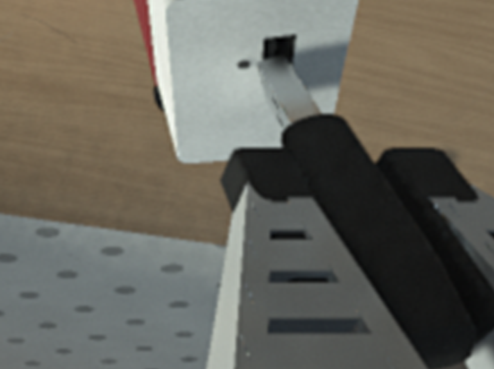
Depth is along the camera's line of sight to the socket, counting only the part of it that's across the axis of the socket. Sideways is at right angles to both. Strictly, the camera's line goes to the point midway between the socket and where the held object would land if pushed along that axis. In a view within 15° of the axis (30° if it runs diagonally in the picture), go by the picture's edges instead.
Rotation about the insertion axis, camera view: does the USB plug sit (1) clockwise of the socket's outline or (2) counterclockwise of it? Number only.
2
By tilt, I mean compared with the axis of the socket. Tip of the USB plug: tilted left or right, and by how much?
Left by 5°
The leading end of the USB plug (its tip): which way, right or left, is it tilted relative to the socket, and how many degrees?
Left, 5°
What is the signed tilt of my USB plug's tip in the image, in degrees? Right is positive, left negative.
-5°
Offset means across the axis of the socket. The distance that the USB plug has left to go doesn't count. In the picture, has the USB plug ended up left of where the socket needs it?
Yes
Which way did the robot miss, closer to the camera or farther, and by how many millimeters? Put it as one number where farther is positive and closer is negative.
+4.2 mm
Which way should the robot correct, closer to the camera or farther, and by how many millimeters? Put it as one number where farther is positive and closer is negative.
-4.2 mm
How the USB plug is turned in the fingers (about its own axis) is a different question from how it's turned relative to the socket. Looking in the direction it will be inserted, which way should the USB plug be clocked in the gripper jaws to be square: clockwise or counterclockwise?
Clockwise
